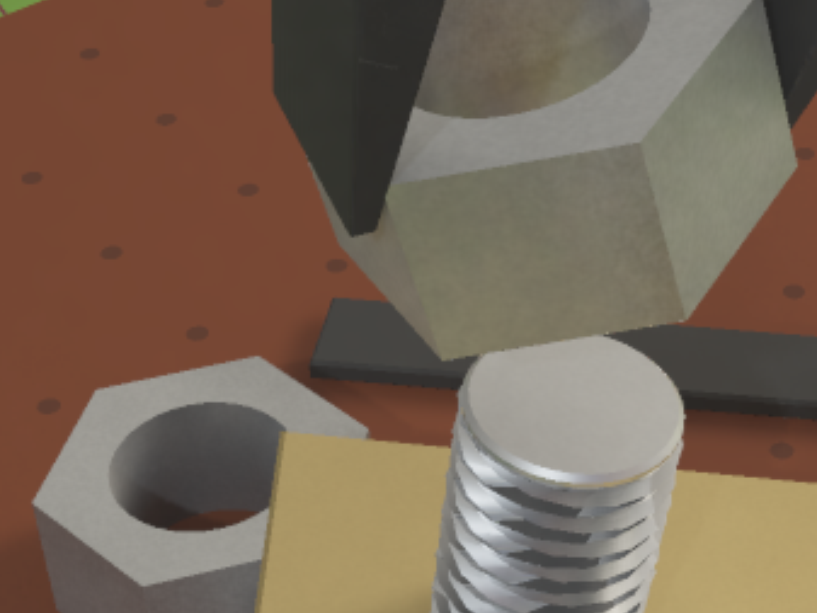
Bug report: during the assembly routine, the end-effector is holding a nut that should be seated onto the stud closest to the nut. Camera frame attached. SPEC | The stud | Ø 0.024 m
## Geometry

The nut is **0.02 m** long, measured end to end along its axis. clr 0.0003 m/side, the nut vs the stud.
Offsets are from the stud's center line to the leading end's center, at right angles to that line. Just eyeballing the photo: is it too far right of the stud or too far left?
It's too far left.
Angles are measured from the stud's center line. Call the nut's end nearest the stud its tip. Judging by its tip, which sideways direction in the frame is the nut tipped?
Right
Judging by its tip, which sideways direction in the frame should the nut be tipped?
Left
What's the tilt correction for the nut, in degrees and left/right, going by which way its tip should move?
20° left
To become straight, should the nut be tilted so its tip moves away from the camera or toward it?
It should be tilted so its tip moves toward the camera.
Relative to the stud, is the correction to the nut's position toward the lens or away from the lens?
Away from the lens
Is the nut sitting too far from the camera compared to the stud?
No
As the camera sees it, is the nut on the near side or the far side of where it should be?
the near side
